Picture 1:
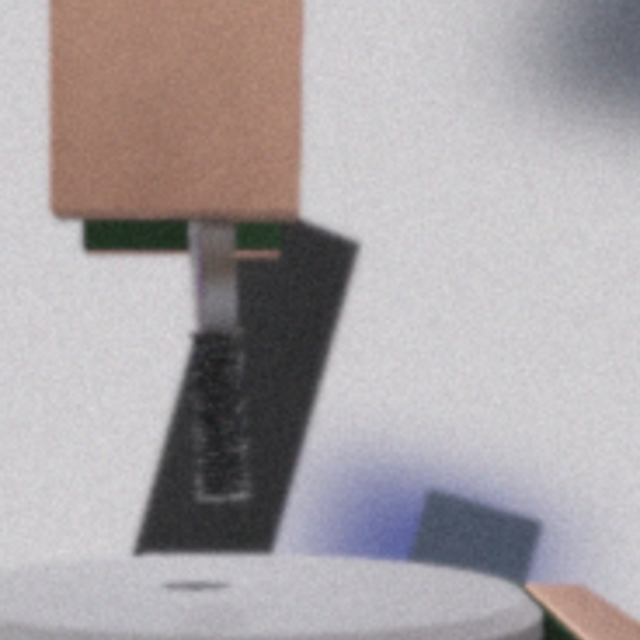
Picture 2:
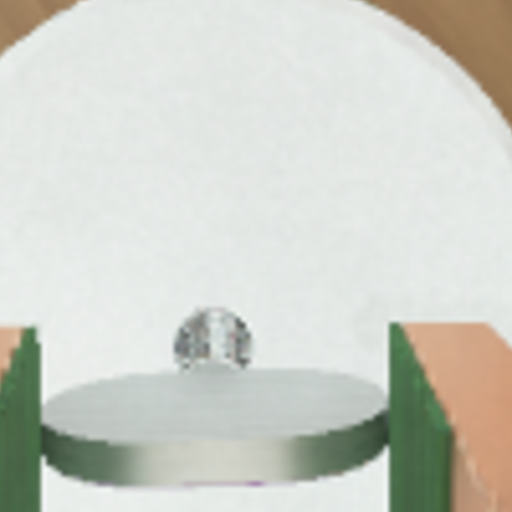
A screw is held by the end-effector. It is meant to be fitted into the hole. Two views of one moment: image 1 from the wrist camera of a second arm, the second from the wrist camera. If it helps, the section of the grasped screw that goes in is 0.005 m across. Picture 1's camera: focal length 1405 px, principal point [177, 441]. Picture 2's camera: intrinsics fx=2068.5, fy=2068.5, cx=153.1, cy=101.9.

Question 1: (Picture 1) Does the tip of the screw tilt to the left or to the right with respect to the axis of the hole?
right
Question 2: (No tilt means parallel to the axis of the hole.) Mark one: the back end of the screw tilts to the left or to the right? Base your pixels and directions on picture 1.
left
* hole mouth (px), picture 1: [195, 585]
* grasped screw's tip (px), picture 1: [223, 498]
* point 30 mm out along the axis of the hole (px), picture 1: [195, 242]
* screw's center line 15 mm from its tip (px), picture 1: [214, 326]
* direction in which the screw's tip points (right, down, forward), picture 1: [0.05, 1.00, 0.03]
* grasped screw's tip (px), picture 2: [214, 337]
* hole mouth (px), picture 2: [213, 348]
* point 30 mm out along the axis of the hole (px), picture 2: [214, 446]
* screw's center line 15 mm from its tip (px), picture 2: [214, 394]
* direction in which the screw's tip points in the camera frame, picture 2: [0.03, -0.14, 0.99]
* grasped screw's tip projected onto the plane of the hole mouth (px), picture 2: [213, 317]
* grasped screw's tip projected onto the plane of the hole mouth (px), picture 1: [223, 585]
